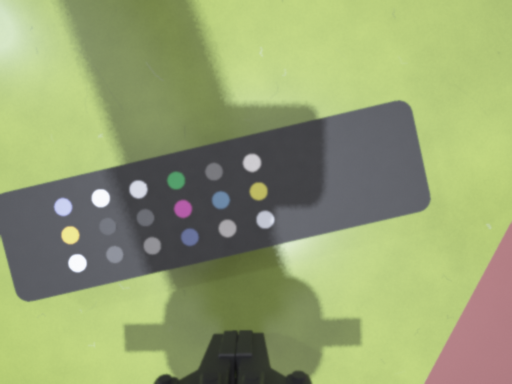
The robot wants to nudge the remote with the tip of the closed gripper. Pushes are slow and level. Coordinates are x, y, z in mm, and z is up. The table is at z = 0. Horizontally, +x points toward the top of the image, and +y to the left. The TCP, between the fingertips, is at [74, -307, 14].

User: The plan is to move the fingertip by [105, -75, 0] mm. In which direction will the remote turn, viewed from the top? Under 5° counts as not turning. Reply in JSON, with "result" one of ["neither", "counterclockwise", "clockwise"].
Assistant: {"result": "counterclockwise"}

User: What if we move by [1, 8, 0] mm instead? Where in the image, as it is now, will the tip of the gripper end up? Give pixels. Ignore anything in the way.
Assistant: [220, 351]
